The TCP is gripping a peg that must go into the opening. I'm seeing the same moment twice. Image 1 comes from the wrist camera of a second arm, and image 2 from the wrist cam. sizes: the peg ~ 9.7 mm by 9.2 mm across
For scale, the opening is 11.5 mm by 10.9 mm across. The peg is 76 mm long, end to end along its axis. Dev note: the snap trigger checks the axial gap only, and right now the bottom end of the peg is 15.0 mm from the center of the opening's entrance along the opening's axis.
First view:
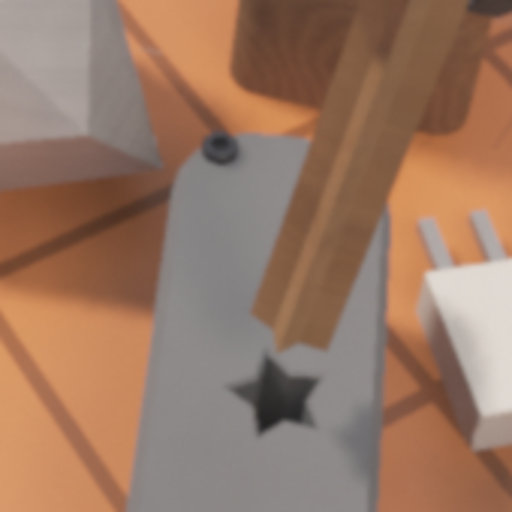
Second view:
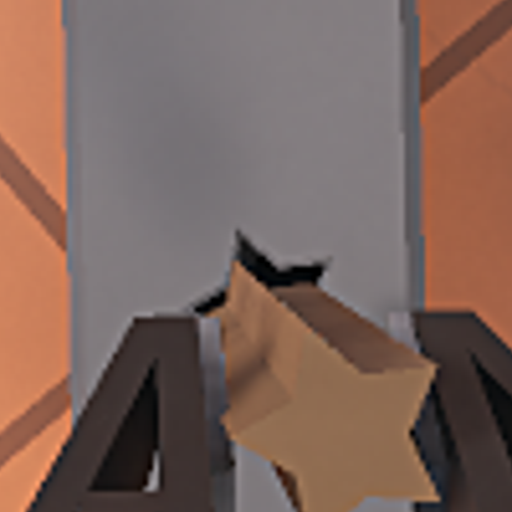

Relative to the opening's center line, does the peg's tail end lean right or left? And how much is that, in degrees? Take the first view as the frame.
right, 6 degrees
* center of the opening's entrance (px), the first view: [278, 394]
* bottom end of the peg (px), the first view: [293, 322]
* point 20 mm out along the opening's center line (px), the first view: [298, 295]
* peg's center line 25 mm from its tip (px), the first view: [343, 189]
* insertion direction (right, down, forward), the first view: [-0.04, 0.74, 0.68]
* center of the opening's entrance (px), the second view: [266, 308]
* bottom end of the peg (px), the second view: [257, 325]
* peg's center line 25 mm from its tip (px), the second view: [277, 350]
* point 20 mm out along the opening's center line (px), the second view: [252, 326]
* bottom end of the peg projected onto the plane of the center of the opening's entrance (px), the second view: [267, 311]
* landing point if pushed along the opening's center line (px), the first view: [279, 396]
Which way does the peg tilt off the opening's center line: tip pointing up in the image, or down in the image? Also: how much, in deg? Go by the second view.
0 degrees
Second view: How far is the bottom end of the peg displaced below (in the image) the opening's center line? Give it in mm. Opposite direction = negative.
+0.2
